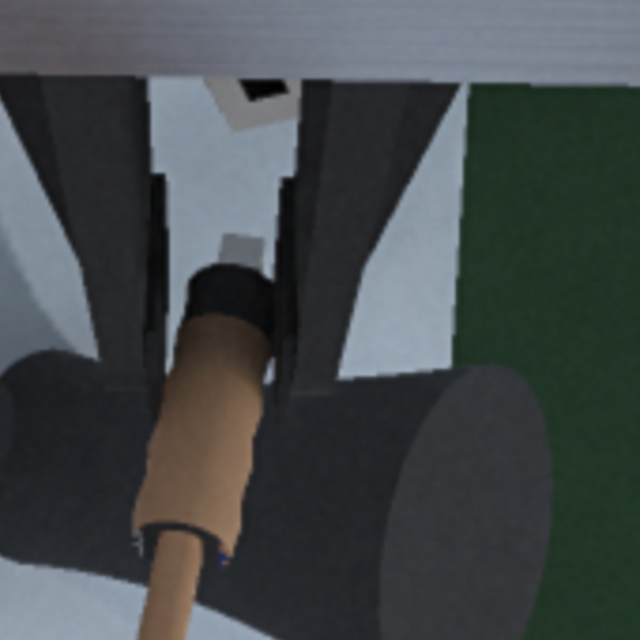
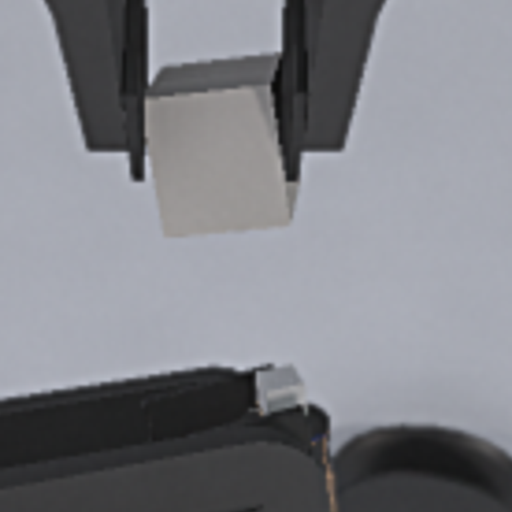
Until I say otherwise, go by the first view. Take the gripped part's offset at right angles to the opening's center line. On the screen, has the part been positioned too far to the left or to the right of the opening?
It has been positioned too far to the left.
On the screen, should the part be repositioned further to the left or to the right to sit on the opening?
It should be repositioned further to the right.
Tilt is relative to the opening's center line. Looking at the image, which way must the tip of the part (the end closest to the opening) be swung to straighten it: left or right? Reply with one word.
left
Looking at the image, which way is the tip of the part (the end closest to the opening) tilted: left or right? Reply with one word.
right
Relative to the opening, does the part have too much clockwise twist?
Yes.
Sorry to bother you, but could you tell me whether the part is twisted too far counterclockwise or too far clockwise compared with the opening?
Clockwise
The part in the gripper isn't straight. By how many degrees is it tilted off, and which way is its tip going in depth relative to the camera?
2°, tip away from the camera
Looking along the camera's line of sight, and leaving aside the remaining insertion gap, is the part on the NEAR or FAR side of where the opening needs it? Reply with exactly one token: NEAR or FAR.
FAR
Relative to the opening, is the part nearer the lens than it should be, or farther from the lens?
Farther
